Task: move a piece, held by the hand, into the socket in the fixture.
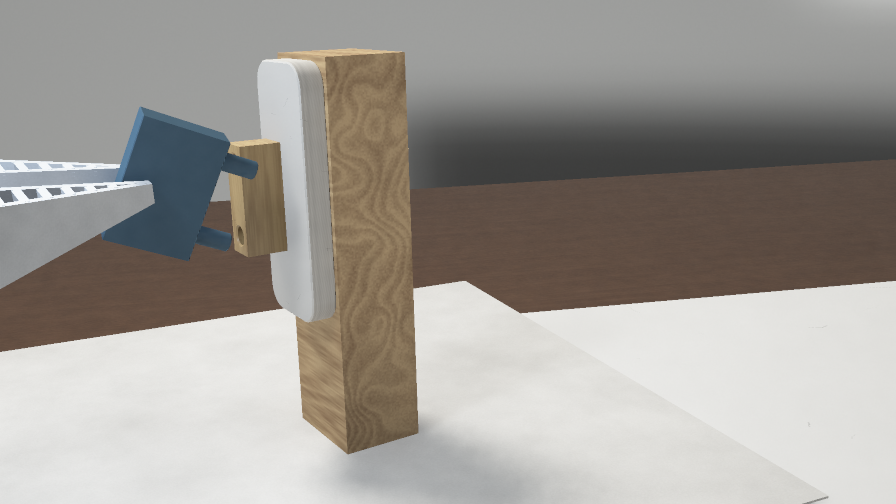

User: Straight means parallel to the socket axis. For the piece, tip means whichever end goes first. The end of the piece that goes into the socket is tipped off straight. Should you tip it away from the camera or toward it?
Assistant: away
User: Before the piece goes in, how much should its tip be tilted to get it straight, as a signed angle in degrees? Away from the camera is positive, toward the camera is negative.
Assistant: +3.4°
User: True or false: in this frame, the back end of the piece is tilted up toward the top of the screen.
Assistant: True
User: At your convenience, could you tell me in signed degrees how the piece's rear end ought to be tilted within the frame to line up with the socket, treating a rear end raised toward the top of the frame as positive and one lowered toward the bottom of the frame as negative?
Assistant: -23.6°
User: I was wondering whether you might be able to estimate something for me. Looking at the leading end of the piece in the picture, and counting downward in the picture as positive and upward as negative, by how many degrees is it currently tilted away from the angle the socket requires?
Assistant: +23.6°
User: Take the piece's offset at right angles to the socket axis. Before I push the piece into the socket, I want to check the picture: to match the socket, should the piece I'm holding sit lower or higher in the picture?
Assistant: higher
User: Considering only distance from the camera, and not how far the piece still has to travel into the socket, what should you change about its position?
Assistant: Move it farther from the camera
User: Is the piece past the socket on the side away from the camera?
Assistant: No
